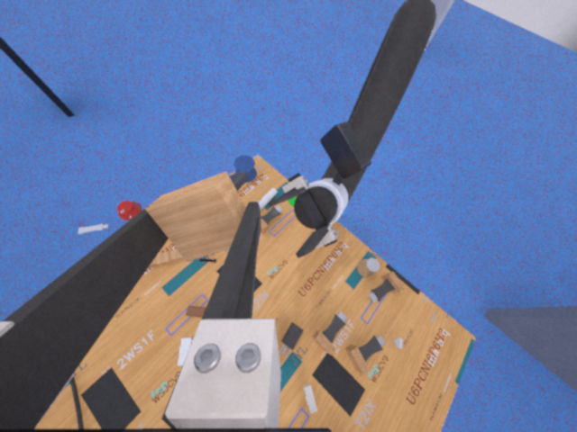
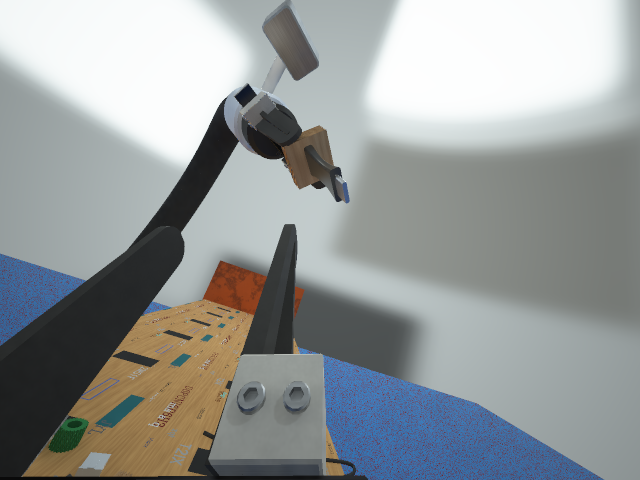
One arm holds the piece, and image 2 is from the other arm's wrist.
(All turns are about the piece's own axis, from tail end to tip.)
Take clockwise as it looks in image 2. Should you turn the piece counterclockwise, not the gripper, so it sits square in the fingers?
Yes
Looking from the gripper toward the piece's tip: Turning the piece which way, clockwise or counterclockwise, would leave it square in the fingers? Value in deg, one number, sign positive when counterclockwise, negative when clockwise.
-19
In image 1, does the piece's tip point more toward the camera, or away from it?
Away
